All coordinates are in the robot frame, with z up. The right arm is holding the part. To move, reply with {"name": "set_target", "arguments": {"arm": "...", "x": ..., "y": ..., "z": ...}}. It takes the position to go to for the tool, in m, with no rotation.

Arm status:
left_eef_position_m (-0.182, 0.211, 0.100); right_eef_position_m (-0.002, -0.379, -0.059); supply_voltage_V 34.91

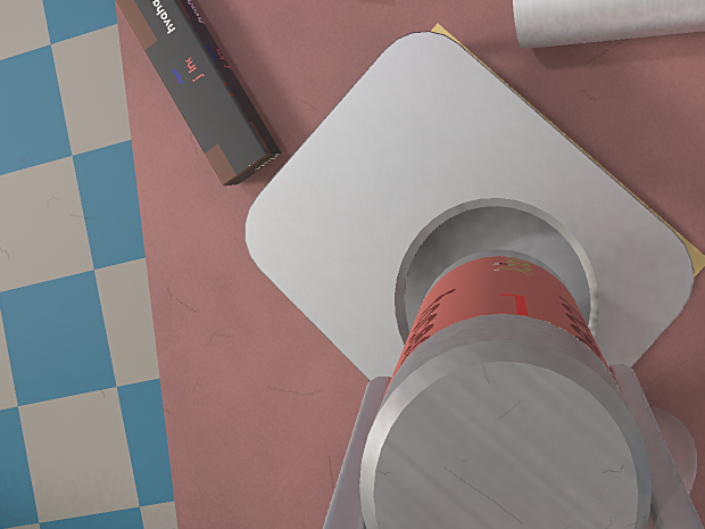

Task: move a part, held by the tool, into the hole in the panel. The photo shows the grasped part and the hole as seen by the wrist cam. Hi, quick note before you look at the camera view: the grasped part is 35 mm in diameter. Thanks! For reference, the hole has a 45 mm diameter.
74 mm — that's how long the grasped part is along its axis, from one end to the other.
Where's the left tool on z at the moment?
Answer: 0.100

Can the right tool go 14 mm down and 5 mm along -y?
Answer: {"name": "set_target", "arguments": {"arm": "right", "x": -0.002, "y": -0.384, "z": -0.073}}
